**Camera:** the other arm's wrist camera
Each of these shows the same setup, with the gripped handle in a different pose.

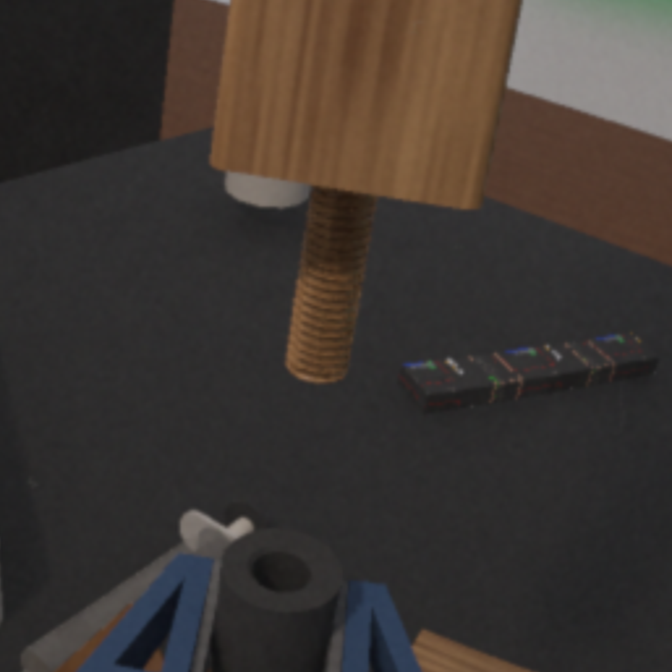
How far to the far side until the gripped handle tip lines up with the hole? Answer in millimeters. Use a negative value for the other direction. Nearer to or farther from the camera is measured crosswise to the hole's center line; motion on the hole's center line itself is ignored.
+3.4
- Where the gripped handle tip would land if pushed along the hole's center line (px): (281, 589)

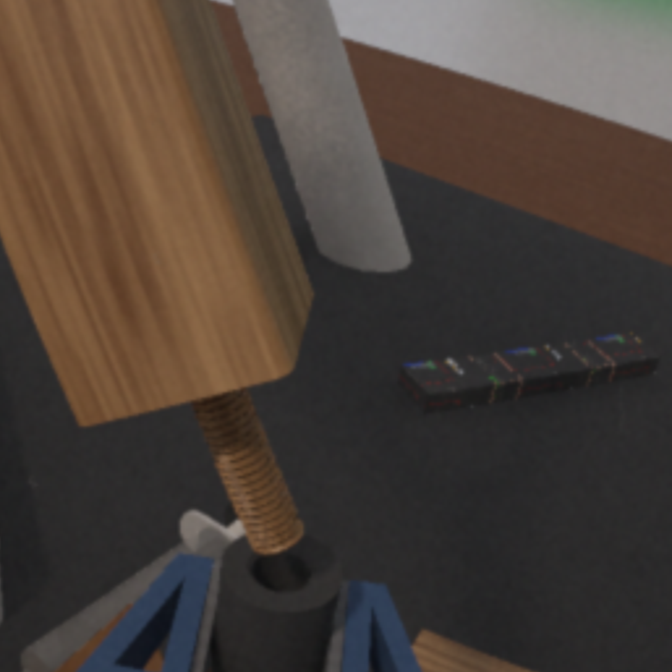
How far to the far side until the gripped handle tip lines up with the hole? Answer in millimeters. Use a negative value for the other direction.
+3.9
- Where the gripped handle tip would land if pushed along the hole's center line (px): (270, 590)

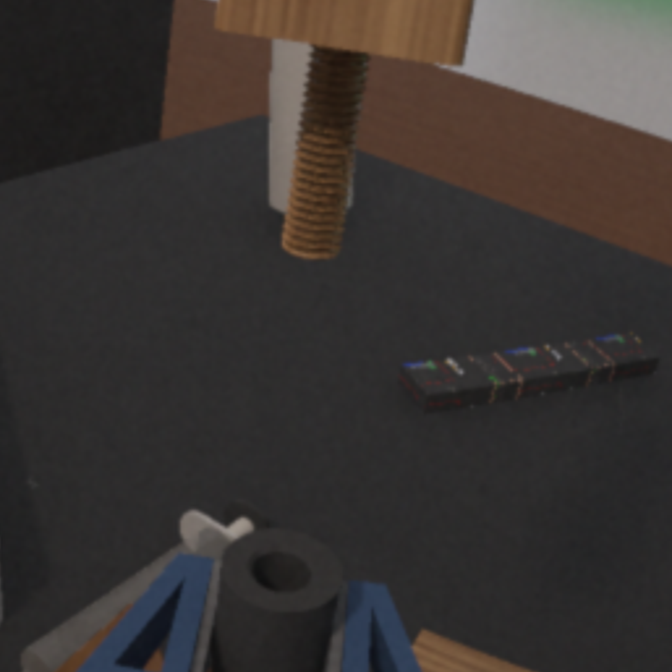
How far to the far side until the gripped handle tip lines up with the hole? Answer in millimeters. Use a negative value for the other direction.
-5.7
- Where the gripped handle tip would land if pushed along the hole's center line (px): (269, 533)

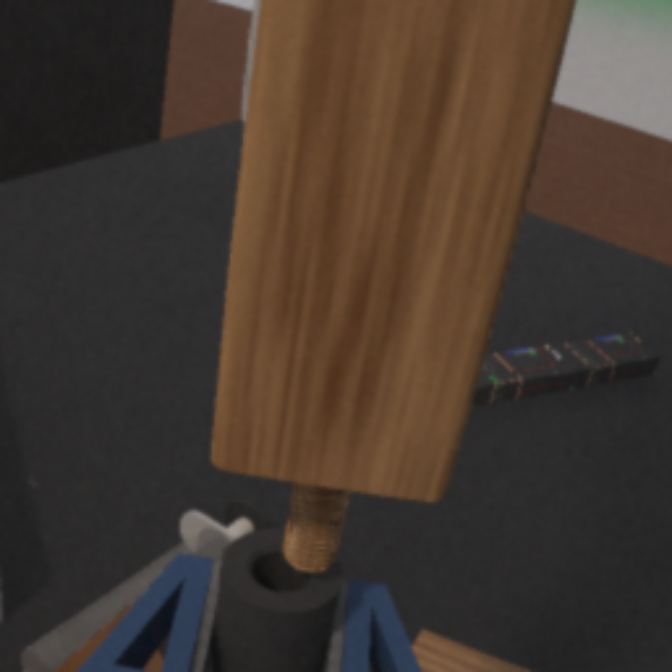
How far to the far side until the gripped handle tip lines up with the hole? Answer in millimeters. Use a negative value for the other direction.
+0.6
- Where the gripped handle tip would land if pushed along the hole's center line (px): (305, 575)

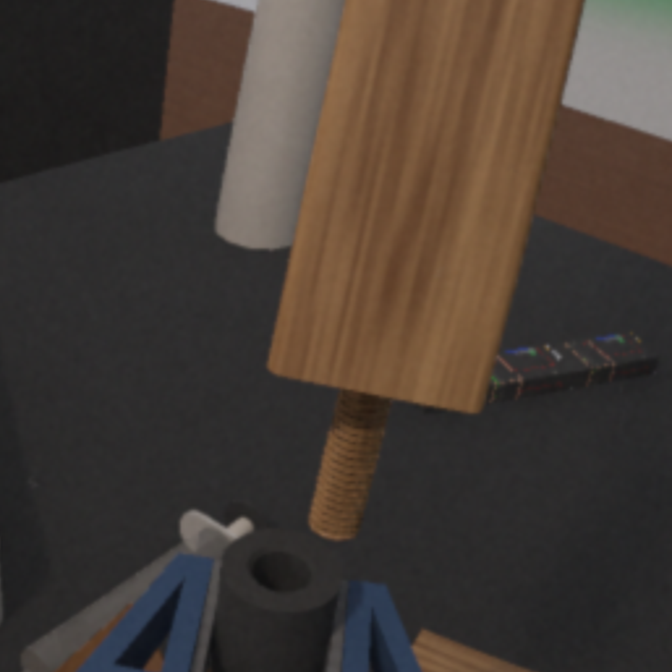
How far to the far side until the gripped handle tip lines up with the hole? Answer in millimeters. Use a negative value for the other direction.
-3.4
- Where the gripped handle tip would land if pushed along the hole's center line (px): (328, 556)

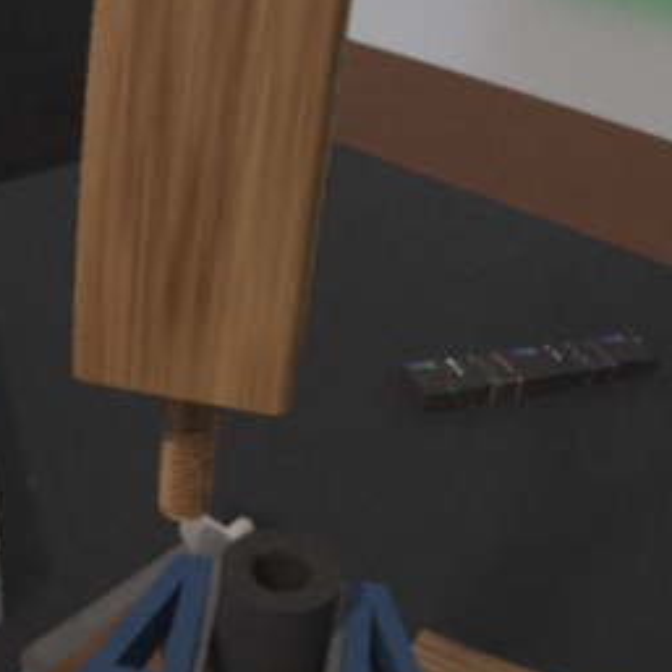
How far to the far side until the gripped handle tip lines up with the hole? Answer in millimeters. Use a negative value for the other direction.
-4.7
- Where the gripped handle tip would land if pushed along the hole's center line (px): (182, 529)

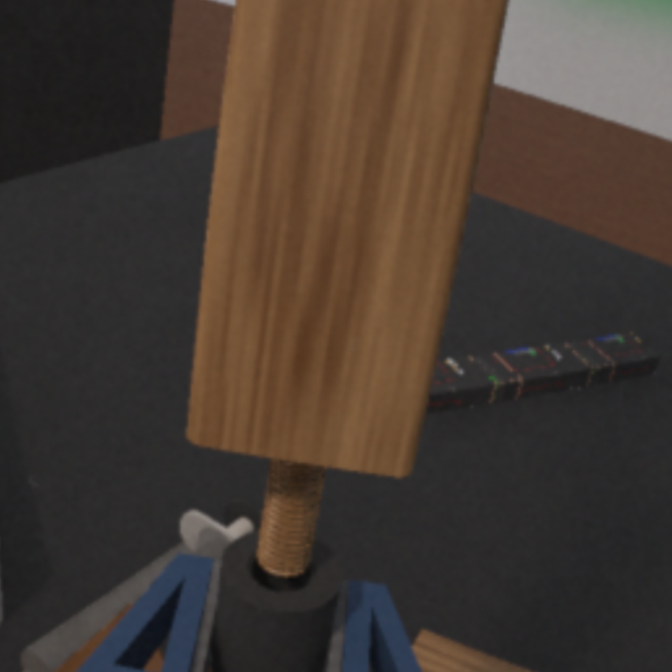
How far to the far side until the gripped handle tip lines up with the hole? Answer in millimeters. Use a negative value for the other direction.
0.0
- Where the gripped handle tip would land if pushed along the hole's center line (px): (281, 568)

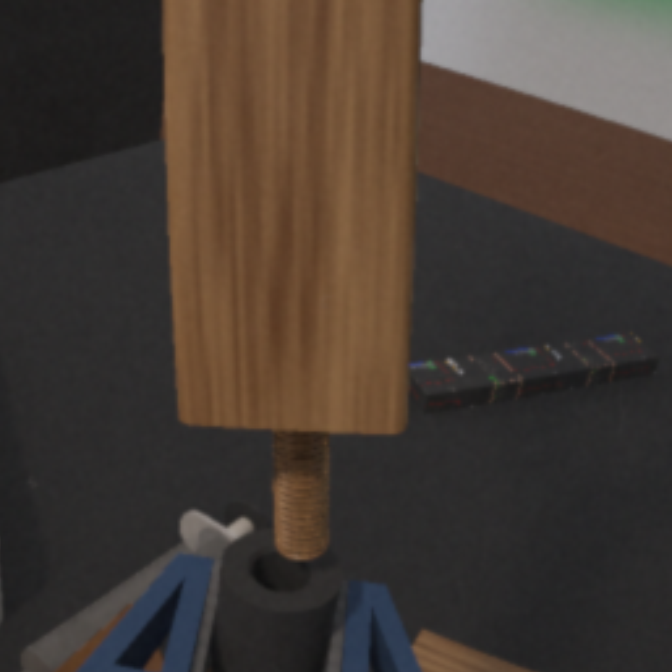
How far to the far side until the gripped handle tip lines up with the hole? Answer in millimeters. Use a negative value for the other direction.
-0.5
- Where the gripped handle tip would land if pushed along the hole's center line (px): (297, 568)
